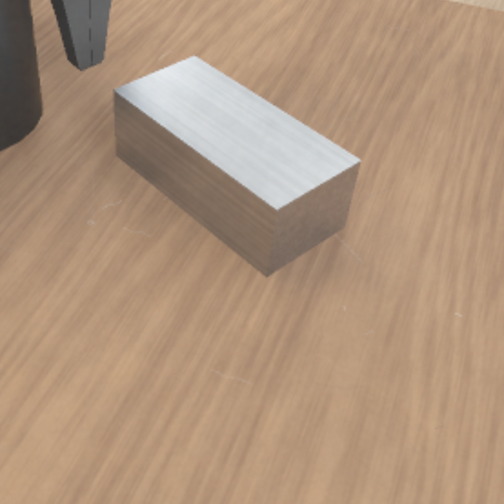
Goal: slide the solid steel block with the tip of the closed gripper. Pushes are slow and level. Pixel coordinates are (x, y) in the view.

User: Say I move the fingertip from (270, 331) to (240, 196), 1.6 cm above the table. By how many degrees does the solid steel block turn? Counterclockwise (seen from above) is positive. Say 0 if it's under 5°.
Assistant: 12
